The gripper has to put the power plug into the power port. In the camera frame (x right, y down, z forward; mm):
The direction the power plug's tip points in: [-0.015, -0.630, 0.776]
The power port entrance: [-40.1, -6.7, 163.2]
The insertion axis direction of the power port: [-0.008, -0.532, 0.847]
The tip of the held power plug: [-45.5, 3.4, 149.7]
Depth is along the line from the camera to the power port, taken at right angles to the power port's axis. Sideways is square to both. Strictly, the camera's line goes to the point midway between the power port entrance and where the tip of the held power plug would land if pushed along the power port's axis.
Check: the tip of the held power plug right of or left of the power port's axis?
left
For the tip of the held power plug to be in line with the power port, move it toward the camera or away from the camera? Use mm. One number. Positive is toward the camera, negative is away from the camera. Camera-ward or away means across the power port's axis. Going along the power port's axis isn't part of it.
4
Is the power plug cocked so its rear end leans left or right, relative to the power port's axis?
right
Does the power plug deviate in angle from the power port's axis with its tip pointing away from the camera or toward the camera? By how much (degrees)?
6.0 degrees toward
